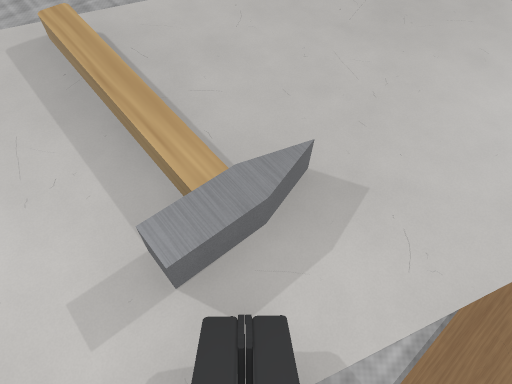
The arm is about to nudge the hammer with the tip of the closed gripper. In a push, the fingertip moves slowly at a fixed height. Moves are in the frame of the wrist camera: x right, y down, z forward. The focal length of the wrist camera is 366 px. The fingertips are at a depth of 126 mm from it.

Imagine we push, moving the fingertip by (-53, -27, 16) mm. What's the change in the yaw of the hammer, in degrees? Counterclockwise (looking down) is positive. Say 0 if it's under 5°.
-27
